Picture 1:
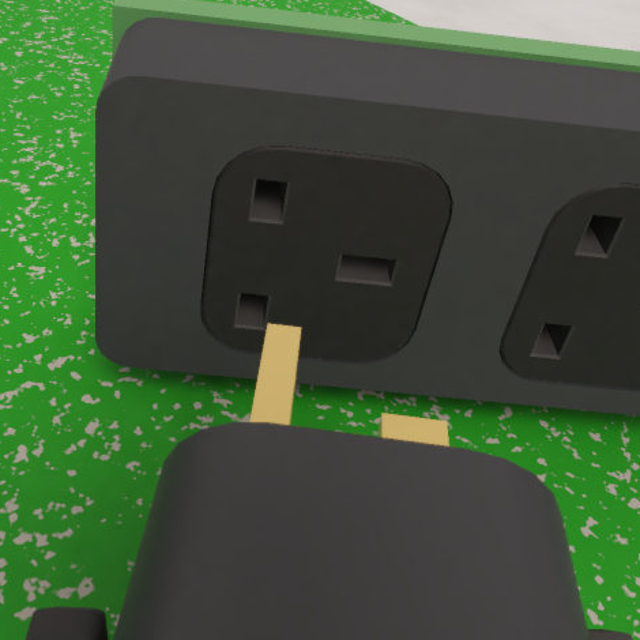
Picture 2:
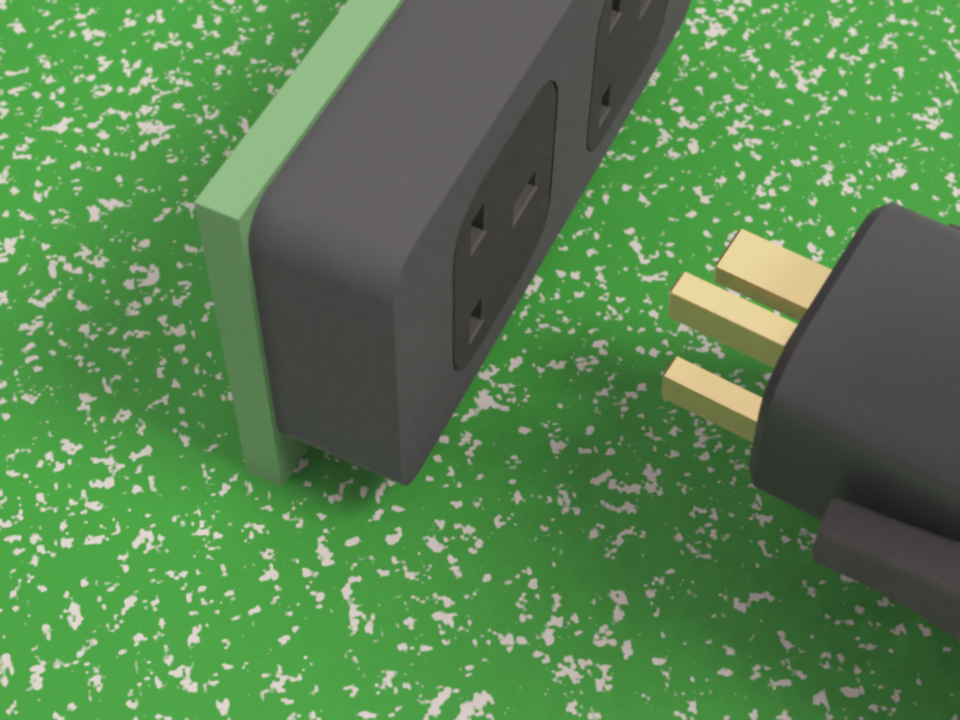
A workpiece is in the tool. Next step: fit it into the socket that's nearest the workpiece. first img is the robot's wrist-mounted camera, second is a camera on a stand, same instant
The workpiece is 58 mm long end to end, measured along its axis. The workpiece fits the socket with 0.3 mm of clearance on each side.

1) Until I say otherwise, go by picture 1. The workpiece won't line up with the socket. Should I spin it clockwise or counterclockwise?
Spin it 4° clockwise.
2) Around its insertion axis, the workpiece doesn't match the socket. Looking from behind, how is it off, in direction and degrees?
Counter-clockwise by 4°
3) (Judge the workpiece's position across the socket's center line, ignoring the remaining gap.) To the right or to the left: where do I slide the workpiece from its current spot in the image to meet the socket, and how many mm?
To the left, 2.4 mm
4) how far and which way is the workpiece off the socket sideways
2.4 mm right
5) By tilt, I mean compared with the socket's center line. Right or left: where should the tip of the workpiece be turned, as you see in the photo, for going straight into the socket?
left
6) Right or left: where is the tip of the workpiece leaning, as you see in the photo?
right
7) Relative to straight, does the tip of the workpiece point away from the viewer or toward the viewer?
away
